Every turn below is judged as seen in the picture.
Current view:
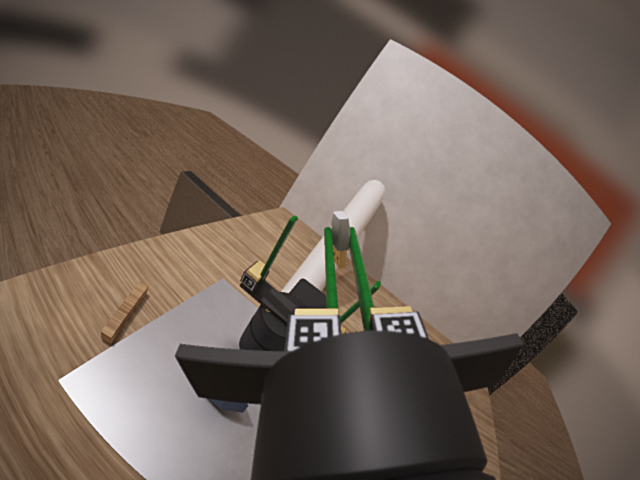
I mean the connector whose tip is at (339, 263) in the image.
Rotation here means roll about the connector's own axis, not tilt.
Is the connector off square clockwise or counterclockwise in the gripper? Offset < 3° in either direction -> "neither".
Counterclockwise
